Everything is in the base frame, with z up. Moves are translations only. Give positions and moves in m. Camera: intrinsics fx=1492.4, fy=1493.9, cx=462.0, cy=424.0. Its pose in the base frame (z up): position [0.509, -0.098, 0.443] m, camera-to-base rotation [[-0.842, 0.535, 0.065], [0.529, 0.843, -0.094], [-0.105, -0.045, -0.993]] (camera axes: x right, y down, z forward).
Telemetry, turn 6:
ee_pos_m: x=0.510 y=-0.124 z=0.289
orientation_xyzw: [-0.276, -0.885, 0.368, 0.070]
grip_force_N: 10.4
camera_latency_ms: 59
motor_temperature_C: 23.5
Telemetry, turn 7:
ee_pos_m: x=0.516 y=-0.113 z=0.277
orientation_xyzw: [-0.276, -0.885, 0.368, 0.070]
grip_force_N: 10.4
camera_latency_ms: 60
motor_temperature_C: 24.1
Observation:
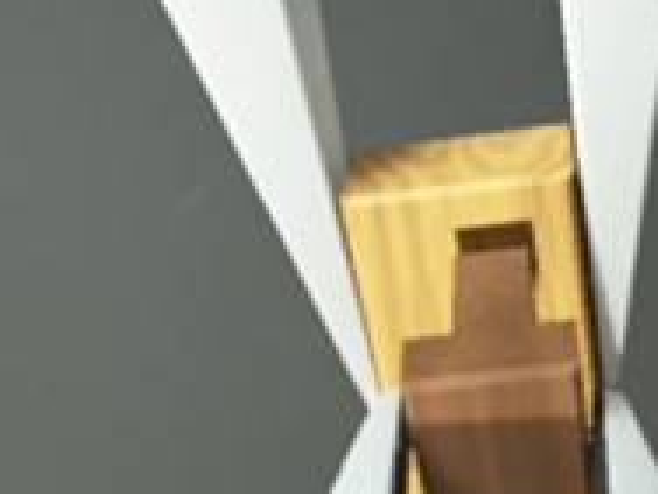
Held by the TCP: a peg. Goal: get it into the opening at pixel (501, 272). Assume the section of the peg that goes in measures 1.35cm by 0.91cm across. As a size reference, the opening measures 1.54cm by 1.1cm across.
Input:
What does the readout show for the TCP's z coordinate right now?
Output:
0.277

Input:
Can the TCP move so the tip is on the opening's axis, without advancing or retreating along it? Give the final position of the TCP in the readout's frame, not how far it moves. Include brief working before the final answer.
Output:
Now at x=0.516 y=-0.113 z=0.277
Move by x=0.005 y=0.008 z=-0.008
x: 0.516 + 0.005 = 0.521
y: -0.113 + 0.008 = -0.105
z: 0.277 - 0.008 = 0.269
=> x=0.521 y=-0.105 z=0.269

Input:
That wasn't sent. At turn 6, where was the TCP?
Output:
x=0.510 y=-0.124 z=0.289
